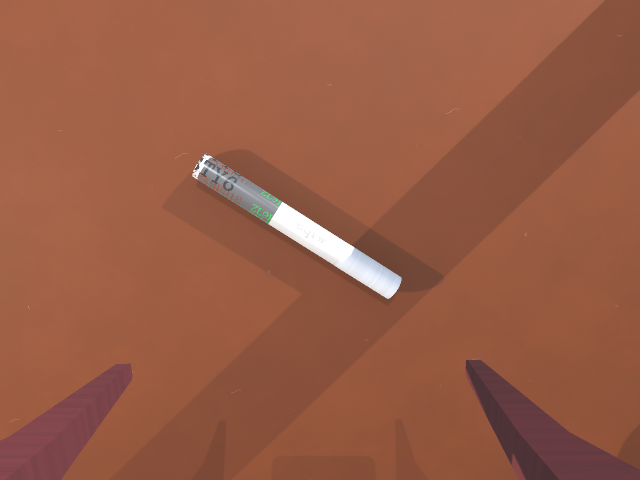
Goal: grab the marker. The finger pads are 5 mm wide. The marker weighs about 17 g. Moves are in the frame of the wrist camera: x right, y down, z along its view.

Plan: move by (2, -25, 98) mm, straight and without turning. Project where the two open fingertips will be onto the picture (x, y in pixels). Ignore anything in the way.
(218, 265) and (403, 262)

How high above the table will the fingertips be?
48 mm

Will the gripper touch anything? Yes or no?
No
